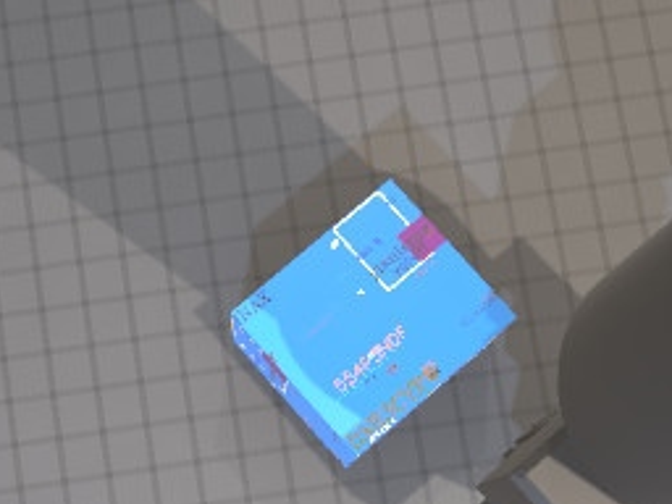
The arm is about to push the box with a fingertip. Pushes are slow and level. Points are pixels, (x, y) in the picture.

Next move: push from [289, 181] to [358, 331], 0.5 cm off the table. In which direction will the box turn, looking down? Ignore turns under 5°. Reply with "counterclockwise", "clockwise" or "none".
none
